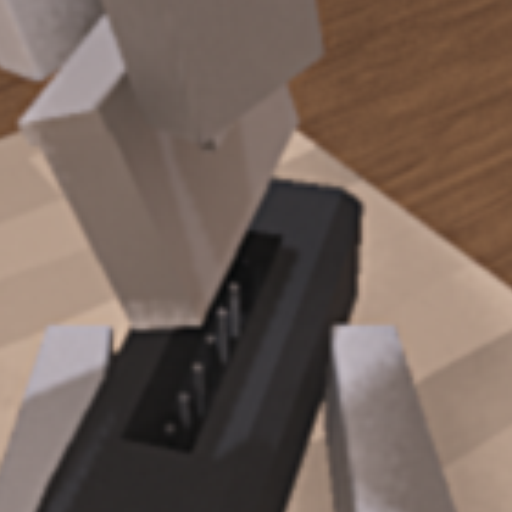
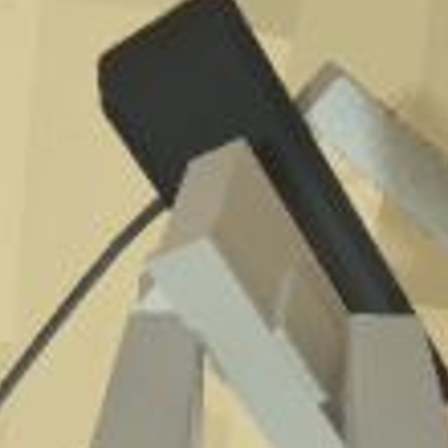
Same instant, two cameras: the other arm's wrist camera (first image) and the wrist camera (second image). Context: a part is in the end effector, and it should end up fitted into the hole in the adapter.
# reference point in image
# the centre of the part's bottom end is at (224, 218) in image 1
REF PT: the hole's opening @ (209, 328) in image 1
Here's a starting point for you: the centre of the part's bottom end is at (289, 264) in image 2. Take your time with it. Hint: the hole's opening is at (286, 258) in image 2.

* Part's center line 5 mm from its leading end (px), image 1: (206, 175)
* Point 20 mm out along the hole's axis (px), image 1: (197, 161)
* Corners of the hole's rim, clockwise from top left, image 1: (224, 226), (284, 235), (191, 453), (120, 439)
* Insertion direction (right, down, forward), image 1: [0.05, 0.68, 0.73]
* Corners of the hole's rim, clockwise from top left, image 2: (192, 165), (243, 134), (370, 341), (324, 367)
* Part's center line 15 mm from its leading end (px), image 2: (272, 343)
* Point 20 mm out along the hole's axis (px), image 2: (315, 332)
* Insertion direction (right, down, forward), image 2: [-0.16, -0.51, 0.85]
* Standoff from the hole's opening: 10.8 mm
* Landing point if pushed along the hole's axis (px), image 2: (274, 228)
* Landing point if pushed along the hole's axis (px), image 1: (228, 302)
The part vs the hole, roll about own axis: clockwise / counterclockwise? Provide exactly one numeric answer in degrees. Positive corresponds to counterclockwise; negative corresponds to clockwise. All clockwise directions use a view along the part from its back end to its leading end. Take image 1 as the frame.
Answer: -1
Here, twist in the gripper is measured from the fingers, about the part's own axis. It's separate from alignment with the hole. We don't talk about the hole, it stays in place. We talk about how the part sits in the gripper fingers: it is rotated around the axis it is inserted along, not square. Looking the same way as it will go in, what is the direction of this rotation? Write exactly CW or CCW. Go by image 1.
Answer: CCW
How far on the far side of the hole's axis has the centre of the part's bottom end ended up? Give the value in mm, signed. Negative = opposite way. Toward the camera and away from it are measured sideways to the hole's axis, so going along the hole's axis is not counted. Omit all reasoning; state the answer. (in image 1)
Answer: 3.7
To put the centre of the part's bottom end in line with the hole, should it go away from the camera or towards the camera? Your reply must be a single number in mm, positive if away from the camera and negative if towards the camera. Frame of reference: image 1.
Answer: -3.7
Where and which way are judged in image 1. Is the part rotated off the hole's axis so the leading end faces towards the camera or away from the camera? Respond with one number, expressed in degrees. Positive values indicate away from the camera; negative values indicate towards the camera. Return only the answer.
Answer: -7
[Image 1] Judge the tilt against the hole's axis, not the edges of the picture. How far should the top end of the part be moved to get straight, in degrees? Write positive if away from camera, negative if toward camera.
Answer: -7°
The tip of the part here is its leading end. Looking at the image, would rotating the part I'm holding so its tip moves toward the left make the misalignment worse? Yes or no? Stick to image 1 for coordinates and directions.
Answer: No
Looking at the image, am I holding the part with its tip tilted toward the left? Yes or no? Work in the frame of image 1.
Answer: No
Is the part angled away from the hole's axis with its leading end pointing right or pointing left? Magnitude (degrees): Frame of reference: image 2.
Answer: 18° right
